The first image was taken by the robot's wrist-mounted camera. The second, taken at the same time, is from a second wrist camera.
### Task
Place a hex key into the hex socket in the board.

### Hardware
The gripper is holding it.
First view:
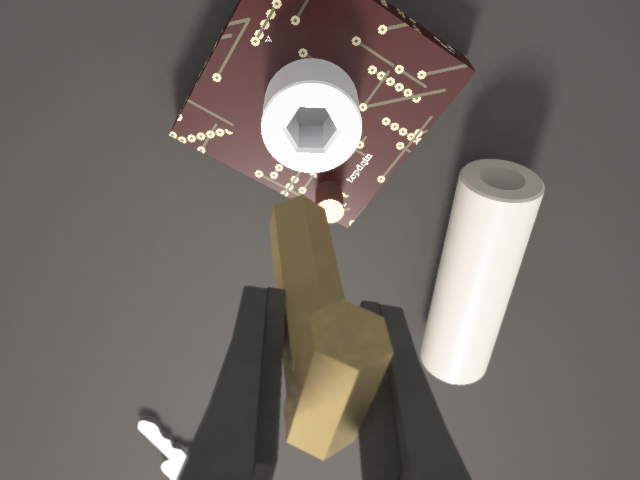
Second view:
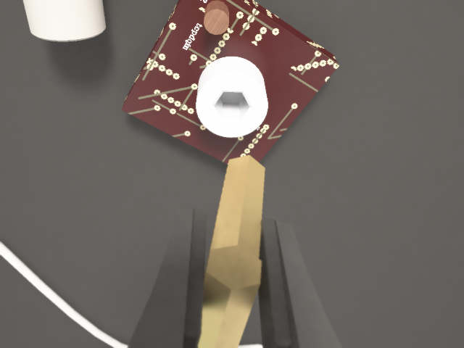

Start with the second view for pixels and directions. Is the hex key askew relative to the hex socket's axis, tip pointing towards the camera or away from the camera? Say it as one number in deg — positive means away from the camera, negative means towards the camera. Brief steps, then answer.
If it were straight, the hex key would be seen about 37° from end-on
It's seen about 32° from end-on
Its rear end leans 37 - 32 = 5° towards the camera, so its tip points away from the camera
Answer: 5
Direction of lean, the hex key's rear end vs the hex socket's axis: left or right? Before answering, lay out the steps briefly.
Tip at [244, 171]
30 mm back along its center line: [231, 268]
If it were straight, that would be at [251, 278]
The difference has a component of 20.3 px left
At about 6.08 px/mm, that's 20.3 / 6.08 = 3.3 mm
Its rear end leans asin(3.3 / 30) = 6° that way, so its tip points right
Answer: Left
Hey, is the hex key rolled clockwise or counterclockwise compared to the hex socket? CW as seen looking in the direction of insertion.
Counterclockwise
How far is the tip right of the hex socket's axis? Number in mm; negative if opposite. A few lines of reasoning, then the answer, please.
Tip at [244, 171], hex socket at [232, 107]
Gap along the axis ≈ 29.9 mm
Pushed straight in, it lands at [240, 107]
Its miss has a component of 8.8 px right
Scale that way ≈ 3.58 px/mm
Offset = 8.8 / 3.58 = 2.5 mm
Answer: 2.5
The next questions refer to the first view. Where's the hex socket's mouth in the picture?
[311, 129]
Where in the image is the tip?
[296, 216]
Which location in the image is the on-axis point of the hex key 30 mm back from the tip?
[321, 373]
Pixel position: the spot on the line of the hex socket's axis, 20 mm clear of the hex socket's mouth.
[312, 182]
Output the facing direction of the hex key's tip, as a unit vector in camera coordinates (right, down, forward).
[-0.13, -0.65, 0.75]
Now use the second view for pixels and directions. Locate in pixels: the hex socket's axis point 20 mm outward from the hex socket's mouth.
[233, 147]
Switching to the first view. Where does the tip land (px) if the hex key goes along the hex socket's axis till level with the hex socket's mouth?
[299, 130]
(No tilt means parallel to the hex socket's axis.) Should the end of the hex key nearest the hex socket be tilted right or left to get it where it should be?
right
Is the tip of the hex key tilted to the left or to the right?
The tip is tilted to the left.
